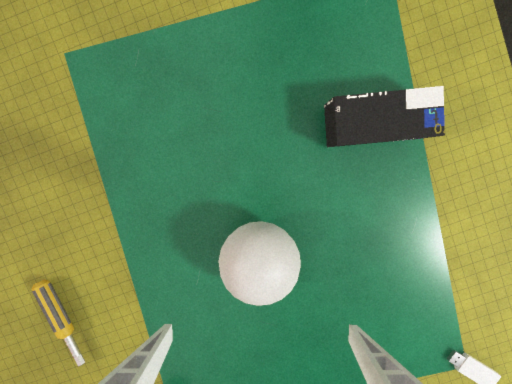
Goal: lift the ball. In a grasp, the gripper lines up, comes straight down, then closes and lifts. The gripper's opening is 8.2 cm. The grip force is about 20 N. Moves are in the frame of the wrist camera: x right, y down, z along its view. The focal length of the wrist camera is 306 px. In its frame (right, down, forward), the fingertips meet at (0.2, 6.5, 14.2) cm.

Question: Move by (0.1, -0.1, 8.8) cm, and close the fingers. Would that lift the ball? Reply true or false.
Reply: false

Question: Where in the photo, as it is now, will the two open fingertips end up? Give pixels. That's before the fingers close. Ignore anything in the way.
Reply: (205, 277) and (314, 277)

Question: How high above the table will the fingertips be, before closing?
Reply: 6.9 cm

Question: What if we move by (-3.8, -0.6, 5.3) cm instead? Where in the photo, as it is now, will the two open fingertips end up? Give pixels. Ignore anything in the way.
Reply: (136, 284) and (264, 285)

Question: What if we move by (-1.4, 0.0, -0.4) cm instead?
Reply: (138, 336) and (319, 336)
